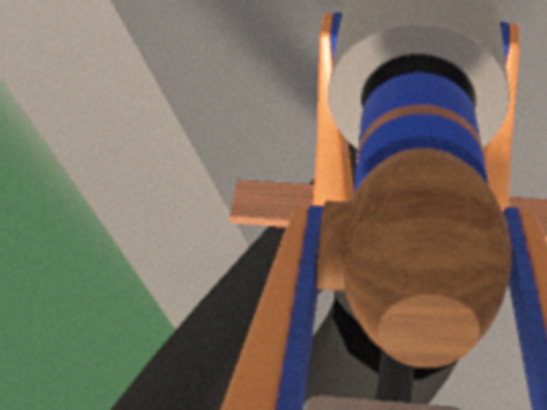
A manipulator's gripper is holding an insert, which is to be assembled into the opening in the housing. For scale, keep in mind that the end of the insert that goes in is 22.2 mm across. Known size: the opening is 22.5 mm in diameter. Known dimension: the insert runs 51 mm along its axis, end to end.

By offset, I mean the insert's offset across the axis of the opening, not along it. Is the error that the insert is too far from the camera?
No
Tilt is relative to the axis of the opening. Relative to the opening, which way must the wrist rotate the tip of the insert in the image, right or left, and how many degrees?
Right, 2 degrees
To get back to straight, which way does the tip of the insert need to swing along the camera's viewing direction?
Toward the camera
